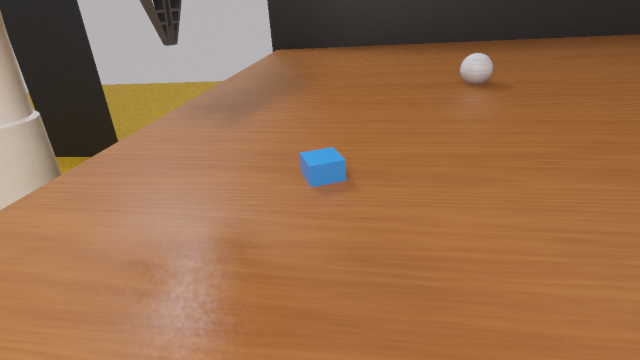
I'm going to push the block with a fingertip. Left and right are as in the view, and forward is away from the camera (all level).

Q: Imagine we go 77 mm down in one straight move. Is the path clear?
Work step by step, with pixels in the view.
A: Path of the gripper's tip: (170, 44) to (190, 138)
Height above the table: 105 mm to 27 mm
Nothing is in the way.
Answer: Yes
